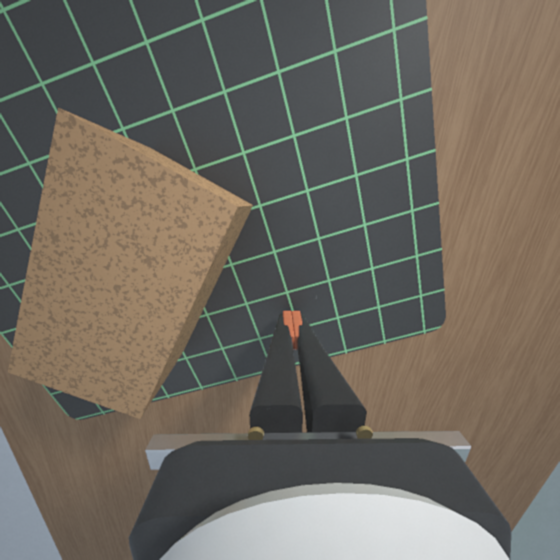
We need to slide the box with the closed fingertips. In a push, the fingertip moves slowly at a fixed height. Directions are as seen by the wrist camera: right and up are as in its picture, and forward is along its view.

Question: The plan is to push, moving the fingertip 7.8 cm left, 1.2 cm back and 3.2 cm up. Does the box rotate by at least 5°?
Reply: No.

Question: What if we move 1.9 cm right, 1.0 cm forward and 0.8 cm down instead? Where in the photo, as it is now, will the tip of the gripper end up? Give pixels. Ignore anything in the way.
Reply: (315, 324)

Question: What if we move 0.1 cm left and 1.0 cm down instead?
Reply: (290, 329)
